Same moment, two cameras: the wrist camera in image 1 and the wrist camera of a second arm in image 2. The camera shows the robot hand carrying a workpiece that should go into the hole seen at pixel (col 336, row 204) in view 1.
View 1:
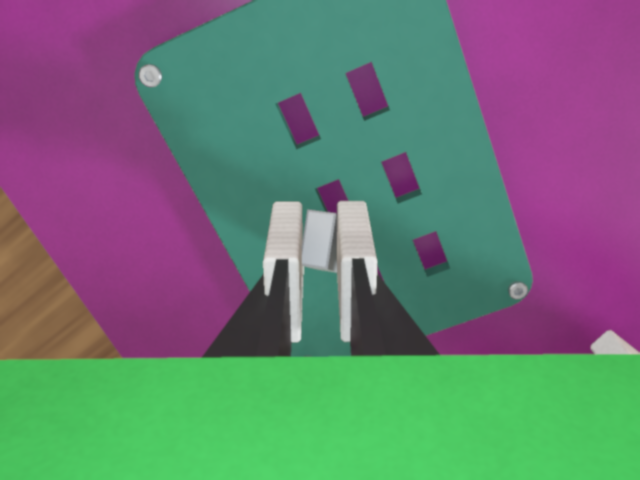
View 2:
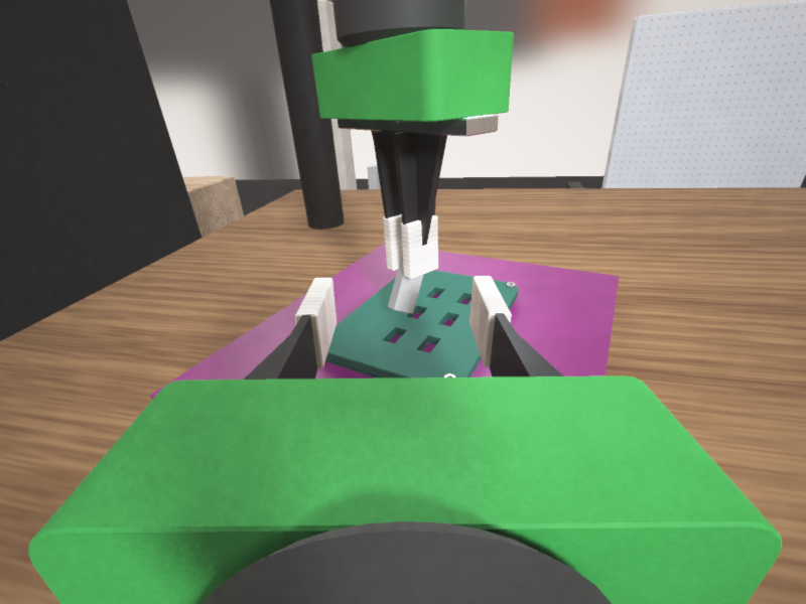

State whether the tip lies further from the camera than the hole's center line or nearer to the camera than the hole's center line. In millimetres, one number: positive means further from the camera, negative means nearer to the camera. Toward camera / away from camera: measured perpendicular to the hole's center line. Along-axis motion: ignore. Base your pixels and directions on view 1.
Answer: 11

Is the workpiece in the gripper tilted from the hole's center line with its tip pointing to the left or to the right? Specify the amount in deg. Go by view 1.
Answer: right, 6 deg

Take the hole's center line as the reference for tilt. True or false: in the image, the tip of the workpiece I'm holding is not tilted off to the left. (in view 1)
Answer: True

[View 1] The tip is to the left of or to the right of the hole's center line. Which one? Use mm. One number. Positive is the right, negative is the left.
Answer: -1

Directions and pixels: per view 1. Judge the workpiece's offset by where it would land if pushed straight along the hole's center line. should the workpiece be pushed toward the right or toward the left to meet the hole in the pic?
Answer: toward the right

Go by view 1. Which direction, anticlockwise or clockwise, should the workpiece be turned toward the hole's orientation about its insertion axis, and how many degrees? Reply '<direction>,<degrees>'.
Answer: anticlockwise,30

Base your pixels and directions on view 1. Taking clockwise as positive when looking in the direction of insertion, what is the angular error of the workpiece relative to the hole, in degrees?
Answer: 30°

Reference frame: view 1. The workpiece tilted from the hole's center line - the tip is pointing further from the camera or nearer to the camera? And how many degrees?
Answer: further, 31 deg

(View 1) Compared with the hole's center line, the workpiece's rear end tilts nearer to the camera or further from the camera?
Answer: nearer

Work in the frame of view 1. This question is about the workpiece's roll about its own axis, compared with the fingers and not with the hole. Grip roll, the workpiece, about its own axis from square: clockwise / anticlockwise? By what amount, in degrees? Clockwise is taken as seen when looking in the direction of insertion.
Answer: clockwise, 10 deg
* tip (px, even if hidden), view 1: x=333, y=249
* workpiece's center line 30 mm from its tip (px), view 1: x=318, y=240
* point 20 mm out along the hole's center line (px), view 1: x=338, y=235
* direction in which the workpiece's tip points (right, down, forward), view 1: [0.14, 0.08, 0.99]
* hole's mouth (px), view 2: x=417, y=312
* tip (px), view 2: x=400, y=311
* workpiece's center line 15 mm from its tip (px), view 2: x=407, y=284
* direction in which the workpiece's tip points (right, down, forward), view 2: [-0.26, 0.96, 0.04]
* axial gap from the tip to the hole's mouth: 5 mm
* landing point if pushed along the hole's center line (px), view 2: x=400, y=319
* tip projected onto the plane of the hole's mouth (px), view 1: x=333, y=241

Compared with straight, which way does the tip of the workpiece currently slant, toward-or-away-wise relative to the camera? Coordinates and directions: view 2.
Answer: Toward the camera

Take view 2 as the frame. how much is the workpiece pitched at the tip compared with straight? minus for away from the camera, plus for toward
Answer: +26°
